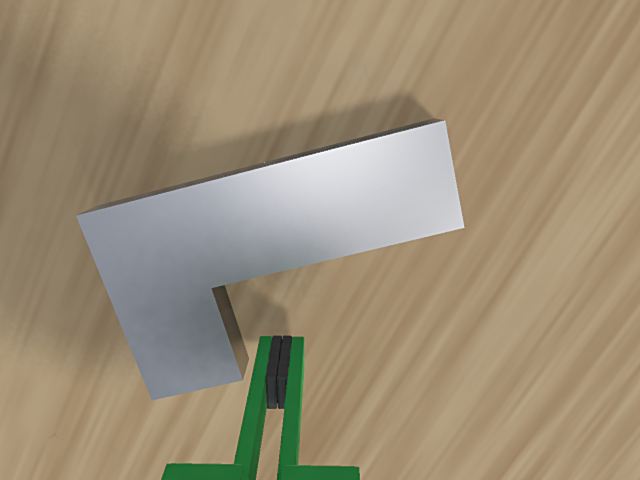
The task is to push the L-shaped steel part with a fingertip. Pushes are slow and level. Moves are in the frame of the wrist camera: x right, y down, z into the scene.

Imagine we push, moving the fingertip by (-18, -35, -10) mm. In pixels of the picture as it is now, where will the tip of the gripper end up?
(198, 204)

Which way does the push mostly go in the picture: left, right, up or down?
up

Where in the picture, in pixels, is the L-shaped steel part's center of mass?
(251, 245)

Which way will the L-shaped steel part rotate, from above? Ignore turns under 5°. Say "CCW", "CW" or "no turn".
CW

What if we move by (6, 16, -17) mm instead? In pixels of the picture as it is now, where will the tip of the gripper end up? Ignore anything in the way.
(304, 440)
